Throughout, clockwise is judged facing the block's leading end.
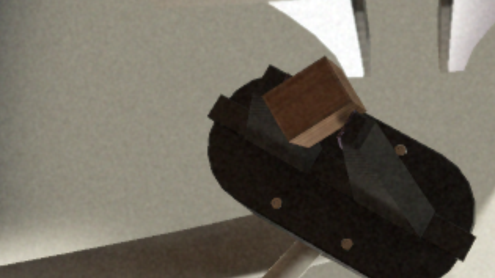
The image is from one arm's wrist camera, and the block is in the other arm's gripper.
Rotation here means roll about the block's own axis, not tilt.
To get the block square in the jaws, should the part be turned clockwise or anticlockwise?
anticlockwise
